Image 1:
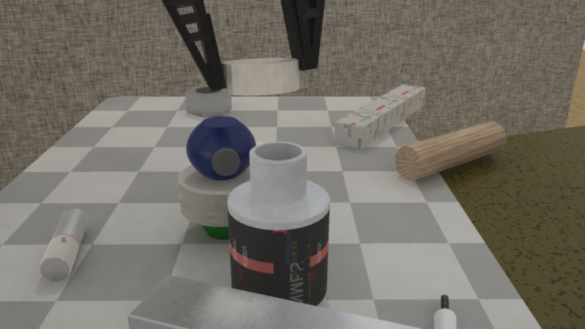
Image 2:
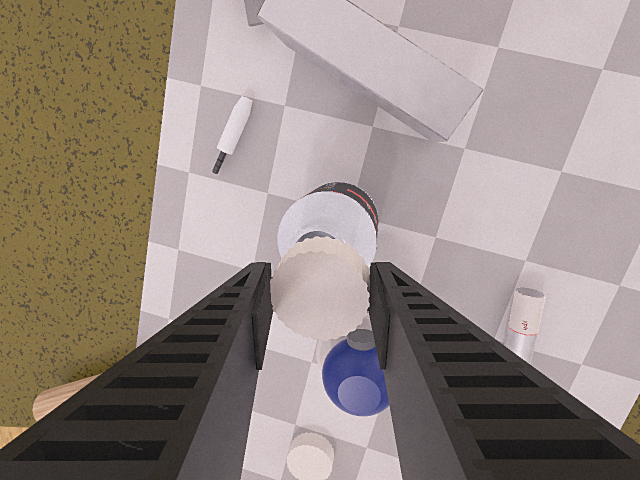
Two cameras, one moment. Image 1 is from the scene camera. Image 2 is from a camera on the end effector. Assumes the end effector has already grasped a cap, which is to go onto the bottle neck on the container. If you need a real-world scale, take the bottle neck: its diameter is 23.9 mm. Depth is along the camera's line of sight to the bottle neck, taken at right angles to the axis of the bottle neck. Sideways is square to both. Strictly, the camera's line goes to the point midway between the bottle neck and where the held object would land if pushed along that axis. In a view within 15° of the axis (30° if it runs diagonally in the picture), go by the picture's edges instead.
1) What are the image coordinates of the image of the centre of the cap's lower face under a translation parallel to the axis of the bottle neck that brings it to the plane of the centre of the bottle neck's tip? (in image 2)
[334, 256]
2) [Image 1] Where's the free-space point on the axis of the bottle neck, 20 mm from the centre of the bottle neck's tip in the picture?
[277, 104]
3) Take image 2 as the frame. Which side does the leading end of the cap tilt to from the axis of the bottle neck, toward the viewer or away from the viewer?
toward
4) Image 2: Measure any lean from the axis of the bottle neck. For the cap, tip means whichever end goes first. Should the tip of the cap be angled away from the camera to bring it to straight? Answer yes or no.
yes
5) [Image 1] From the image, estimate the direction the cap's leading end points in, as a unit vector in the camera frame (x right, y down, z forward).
[0.04, 0.96, 0.27]
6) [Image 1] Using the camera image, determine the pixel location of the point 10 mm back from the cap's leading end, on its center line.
[260, 64]
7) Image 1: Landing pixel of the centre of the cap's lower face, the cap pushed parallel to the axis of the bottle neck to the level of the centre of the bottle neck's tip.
[263, 152]
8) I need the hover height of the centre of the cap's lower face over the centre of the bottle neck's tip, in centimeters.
2.64
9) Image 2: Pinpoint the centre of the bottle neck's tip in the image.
[317, 255]
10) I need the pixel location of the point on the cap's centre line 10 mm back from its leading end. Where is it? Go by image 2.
[318, 295]
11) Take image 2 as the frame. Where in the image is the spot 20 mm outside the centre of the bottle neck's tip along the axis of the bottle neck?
[307, 272]
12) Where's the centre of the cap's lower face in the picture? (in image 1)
[261, 89]
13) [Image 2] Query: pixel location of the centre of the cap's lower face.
[323, 279]
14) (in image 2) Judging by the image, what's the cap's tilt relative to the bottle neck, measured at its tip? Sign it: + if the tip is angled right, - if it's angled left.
-4°
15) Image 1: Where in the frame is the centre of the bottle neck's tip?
[278, 151]
